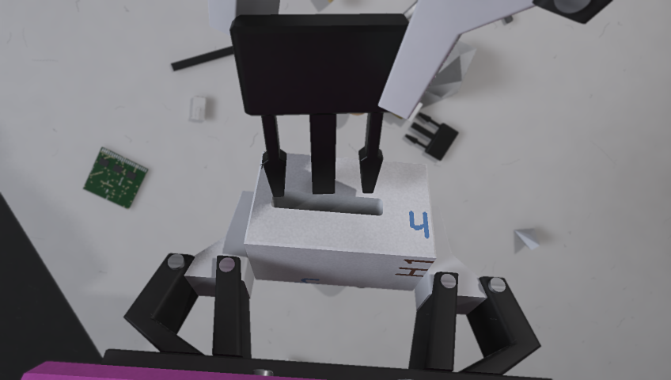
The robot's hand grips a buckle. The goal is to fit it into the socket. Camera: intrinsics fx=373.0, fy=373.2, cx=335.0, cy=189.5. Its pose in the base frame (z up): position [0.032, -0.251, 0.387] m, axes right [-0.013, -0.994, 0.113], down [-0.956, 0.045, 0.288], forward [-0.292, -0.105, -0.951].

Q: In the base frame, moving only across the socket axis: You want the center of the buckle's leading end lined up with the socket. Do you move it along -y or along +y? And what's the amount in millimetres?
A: 1.4 mm -y

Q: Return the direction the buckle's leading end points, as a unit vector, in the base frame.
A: [-0.88, -0.03, -0.48]

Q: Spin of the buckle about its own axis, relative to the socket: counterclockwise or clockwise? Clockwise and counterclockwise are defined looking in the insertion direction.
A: Counterclockwise

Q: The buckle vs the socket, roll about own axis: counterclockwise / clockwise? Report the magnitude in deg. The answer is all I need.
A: 6.5° counterclockwise

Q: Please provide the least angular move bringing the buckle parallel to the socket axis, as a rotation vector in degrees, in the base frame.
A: [1, -11, -1]

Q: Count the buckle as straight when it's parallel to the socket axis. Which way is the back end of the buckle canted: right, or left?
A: It's canted left.

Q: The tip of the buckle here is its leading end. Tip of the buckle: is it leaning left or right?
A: Right.

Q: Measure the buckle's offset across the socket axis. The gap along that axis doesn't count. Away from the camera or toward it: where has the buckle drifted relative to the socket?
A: Away from it

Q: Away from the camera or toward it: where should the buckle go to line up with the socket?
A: Toward it

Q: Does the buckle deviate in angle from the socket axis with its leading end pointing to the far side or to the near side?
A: Near side

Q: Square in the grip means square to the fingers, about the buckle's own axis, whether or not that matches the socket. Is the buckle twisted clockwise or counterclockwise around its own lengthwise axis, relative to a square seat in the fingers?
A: Counterclockwise

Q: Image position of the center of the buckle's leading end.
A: [323, 189]

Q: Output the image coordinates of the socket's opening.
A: [327, 203]

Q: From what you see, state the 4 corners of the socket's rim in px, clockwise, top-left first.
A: [273, 190], [382, 198], [383, 216], [270, 207]

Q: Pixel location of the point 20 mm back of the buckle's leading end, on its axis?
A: [322, 135]

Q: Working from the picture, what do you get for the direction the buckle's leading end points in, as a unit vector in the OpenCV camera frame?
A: [-0.02, 0.70, 0.71]

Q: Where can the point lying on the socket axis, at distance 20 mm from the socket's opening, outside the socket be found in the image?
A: [331, 163]

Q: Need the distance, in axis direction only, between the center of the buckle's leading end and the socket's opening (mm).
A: 5.3

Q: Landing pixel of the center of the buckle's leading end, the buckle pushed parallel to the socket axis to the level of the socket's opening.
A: [322, 198]
